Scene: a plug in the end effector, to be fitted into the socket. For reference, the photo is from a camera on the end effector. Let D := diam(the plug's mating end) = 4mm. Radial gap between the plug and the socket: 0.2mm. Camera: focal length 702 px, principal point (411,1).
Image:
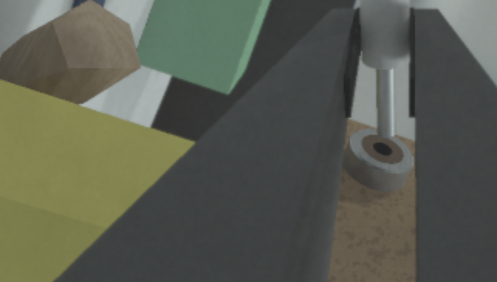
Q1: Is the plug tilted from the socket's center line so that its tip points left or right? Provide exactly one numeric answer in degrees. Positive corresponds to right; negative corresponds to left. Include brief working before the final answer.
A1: Tip at (386,134)
30 mm back along its center line: (384,3)
If it were straight, that would be at (440,12)
The difference has a component of 54.8 px left
At about 5.1 px/mm, that's 54.8 / 5.1 = 10.7 mm
Its back end leans asin(10.7 / 30) = 21° that way, so its tip points right
So: 21
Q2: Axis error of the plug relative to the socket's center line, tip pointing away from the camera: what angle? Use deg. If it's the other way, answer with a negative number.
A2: 5
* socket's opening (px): (382,149)
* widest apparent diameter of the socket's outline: 21 px
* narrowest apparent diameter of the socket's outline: 11 px
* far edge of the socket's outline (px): (384,143)
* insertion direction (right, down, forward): [-0.37, 0.86, 0.34]
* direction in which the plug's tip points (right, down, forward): [0.00, 0.93, 0.38]
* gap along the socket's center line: 3.8 mm
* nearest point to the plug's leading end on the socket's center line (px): (388,134)
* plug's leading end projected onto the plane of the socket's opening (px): (380,149)
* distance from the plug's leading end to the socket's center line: 0.6 mm
